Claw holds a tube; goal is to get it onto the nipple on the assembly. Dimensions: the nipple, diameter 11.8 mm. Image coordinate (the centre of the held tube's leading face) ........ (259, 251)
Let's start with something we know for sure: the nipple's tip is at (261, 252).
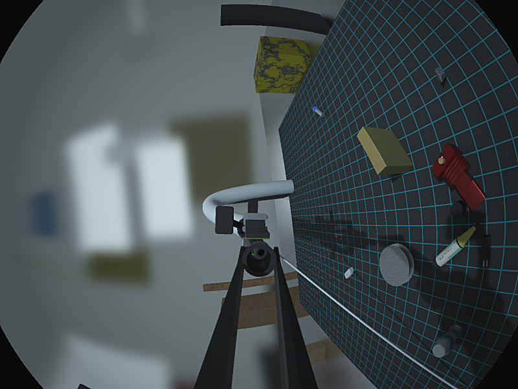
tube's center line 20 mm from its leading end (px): (259, 254)
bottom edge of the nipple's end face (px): (261, 258)
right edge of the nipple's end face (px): (267, 252)
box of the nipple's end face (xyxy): [255, 247, 267, 258]
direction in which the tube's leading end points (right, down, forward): [0.00, 0.22, 0.97]
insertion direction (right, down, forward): [-0.08, 0.11, 0.99]
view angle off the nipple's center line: 13°

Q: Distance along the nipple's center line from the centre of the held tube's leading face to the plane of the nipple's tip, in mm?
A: Unclear from nearly end-on: probably 6 to 22 mm. A side view would settle it.
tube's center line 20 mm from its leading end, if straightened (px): (262, 257)

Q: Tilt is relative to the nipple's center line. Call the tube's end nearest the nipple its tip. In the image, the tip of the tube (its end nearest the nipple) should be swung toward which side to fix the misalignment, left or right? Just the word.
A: left

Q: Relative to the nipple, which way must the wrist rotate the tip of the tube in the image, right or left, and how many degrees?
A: Left, 5 degrees

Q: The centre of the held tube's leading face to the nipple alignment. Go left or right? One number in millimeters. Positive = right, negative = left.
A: 2.6

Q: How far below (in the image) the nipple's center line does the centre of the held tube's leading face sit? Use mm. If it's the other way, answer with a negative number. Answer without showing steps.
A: -3.6

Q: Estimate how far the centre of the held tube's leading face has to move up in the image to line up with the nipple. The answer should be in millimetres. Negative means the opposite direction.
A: -3.6

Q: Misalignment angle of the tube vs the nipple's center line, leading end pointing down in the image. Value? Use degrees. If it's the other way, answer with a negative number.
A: 6

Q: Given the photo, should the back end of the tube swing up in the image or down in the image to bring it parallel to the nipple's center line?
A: down
